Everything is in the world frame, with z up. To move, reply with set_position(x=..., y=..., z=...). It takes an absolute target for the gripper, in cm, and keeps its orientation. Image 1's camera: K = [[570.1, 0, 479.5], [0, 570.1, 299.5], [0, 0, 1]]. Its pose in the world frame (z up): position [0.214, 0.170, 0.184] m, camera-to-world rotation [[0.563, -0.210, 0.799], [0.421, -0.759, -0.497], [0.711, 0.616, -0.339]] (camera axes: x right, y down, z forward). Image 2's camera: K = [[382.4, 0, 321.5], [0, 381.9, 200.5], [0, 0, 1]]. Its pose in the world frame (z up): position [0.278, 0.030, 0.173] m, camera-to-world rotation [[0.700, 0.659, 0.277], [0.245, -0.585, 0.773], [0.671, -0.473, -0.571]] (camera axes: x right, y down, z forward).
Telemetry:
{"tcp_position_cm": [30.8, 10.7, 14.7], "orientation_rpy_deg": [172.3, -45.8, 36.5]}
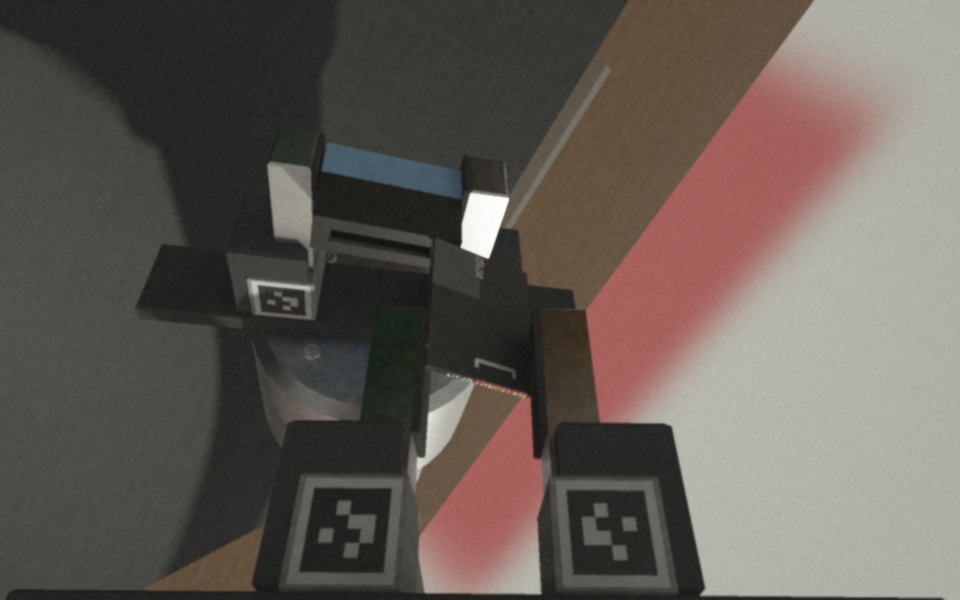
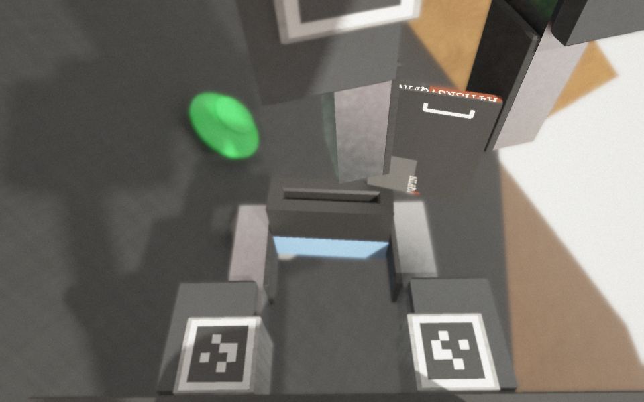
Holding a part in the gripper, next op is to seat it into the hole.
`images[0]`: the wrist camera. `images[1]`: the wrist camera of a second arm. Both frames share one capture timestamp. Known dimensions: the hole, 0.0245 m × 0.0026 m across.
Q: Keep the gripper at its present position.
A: set_position(x=30.8, y=10.7, z=14.7)
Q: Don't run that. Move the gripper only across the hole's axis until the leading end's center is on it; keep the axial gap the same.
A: set_position(x=29.4, y=10.2, z=13.2)
